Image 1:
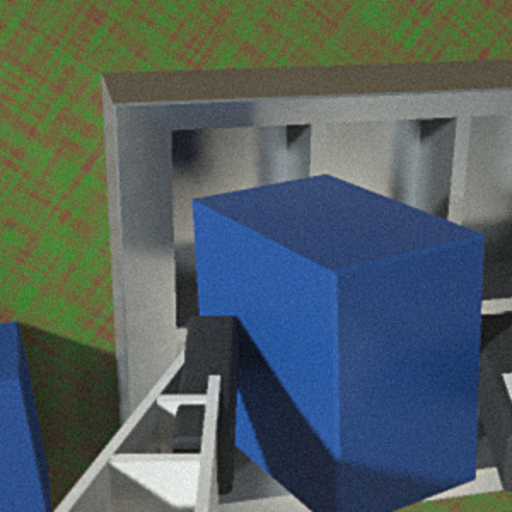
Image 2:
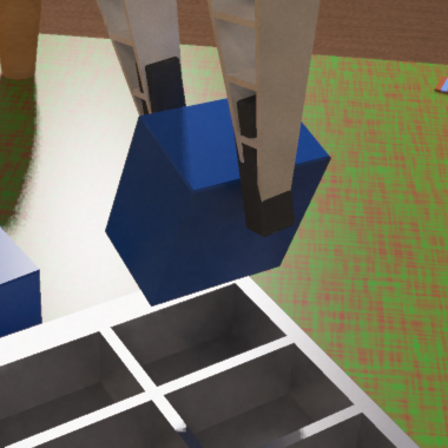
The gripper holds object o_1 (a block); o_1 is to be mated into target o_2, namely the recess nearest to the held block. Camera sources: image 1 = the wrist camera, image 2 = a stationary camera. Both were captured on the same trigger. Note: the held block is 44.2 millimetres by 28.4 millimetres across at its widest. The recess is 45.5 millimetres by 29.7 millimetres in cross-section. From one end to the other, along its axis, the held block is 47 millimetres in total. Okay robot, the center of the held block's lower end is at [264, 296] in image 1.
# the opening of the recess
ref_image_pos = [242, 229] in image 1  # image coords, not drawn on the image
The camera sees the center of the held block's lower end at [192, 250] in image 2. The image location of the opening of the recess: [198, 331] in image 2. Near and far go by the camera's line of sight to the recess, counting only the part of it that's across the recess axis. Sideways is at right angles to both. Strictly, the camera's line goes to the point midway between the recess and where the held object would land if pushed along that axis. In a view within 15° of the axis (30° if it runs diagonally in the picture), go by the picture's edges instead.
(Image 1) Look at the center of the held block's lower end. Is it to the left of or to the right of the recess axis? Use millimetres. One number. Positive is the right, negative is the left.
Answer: -2.6
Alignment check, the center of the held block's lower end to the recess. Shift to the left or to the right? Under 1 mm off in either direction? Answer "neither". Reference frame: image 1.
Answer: Right
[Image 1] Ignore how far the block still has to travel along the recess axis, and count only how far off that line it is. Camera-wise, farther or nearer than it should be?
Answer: Farther
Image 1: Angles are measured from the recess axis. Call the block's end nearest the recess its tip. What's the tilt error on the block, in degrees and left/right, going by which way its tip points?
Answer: 17° left
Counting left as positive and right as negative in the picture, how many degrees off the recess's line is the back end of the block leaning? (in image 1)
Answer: -17°
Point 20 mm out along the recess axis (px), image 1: [262, 265]
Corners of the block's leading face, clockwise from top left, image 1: [193, 200], [322, 176], [326, 379], [208, 415]
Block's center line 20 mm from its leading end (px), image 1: [320, 330]
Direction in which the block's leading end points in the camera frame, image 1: [-0.52, -0.29, 0.80]
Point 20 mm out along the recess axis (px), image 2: [201, 279]
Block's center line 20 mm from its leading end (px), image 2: [210, 204]
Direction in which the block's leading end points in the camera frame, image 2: [-0.26, 0.71, 0.65]
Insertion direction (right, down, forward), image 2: [-0.05, 0.86, 0.50]
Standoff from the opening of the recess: 30.0 mm
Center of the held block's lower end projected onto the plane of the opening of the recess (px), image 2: [189, 330]
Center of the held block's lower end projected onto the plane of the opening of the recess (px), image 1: [234, 238]
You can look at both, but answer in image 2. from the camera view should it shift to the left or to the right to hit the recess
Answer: to the right
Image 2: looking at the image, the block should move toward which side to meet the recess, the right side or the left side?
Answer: the right side
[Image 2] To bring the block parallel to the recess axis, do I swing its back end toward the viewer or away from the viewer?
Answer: Away
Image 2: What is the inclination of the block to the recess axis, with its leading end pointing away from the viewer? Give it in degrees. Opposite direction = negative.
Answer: 12
